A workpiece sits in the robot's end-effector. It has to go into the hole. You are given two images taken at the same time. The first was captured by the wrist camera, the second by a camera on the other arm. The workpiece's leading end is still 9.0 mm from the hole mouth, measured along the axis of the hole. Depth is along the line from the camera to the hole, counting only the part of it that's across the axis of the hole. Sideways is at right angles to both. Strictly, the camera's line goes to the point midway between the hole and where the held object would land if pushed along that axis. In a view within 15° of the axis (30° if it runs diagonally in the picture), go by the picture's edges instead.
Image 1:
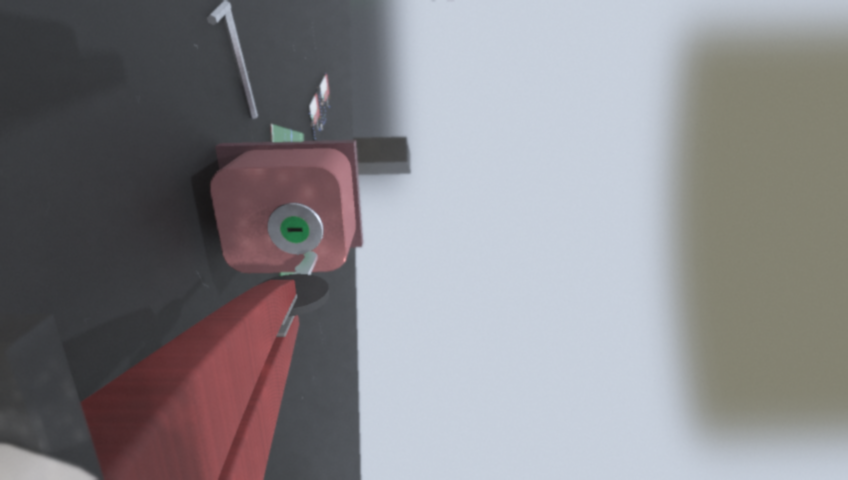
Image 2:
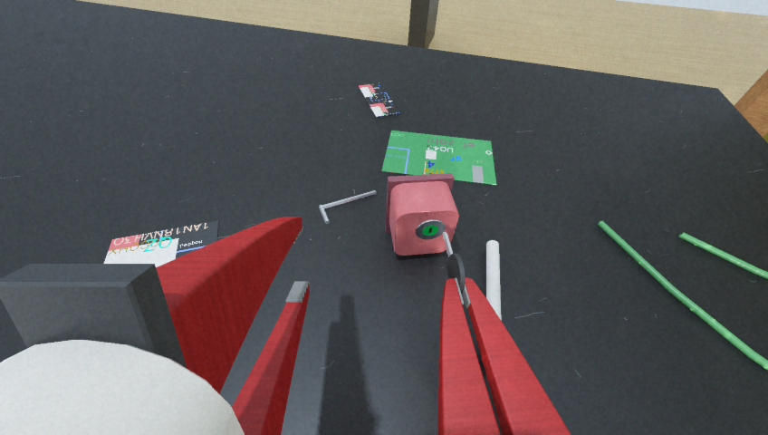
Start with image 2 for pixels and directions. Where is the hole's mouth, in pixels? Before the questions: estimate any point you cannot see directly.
[430, 230]

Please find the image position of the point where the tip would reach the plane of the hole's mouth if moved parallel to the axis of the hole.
[441, 223]

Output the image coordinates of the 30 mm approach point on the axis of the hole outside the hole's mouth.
[439, 264]

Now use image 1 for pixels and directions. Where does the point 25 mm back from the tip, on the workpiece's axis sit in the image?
[296, 281]

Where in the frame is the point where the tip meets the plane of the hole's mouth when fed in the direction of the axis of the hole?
[315, 244]

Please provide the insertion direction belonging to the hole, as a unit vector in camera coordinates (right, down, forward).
[0.00, -0.39, 0.92]

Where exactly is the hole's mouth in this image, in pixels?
[294, 229]

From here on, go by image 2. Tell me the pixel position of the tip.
[444, 232]

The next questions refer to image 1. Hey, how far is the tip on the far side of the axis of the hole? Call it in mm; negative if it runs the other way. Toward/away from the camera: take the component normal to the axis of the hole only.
1.7

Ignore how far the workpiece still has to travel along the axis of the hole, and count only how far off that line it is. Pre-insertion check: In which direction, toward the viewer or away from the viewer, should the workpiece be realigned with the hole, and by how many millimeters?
Toward the viewer, 1.7 mm

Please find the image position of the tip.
[311, 253]

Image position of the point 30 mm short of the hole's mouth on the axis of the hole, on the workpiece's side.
[275, 260]

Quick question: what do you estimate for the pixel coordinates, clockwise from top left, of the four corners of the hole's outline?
[286, 227], [302, 227], [302, 231], [287, 232]

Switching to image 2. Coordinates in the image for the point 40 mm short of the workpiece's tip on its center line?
[458, 281]

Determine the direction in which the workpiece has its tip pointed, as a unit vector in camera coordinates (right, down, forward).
[-0.10, -0.75, 0.66]

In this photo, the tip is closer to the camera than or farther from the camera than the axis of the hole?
Closer

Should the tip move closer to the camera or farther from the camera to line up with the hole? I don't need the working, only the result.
Farther
